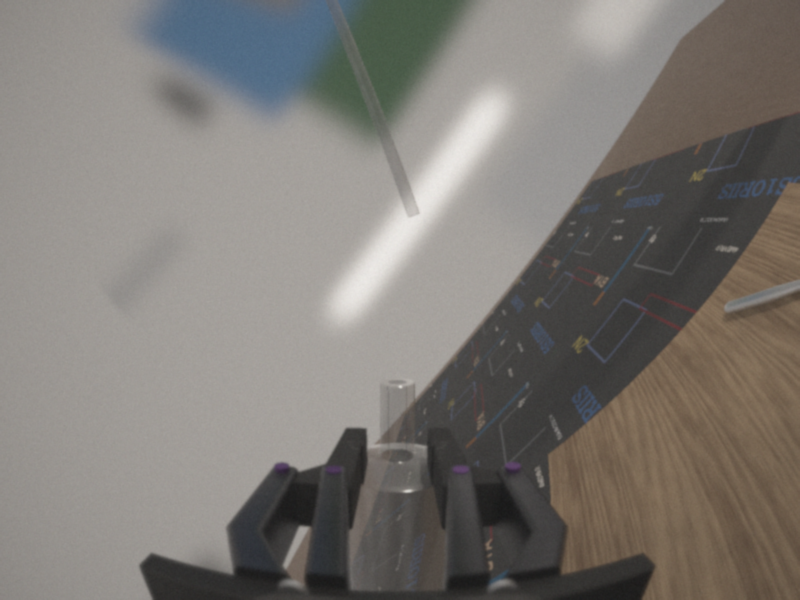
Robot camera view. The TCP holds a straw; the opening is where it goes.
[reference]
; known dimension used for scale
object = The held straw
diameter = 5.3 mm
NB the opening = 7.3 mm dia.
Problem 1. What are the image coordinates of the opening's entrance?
(397, 382)

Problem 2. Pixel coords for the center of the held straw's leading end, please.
(413, 215)

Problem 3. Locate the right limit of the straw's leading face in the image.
(420, 213)

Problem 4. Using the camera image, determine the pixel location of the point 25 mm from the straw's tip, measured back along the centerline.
(393, 159)

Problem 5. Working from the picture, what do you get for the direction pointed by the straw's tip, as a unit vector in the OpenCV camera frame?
[0.33, 0.94, 0.04]

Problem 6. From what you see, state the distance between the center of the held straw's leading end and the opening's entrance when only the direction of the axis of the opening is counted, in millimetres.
65.3

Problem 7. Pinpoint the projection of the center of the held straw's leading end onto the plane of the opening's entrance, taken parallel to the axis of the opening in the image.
(413, 377)

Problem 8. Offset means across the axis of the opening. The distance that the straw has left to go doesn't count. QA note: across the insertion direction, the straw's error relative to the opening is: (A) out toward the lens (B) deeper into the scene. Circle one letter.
B

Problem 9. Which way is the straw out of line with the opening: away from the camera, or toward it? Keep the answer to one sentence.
It is out of line away from the camera.

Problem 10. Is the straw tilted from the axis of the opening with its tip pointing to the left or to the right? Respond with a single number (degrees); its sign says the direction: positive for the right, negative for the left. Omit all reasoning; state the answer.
+19

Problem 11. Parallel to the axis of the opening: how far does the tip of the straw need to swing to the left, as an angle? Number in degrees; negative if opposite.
+19

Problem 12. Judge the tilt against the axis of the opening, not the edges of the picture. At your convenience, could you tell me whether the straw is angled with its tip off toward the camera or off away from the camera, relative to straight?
Away
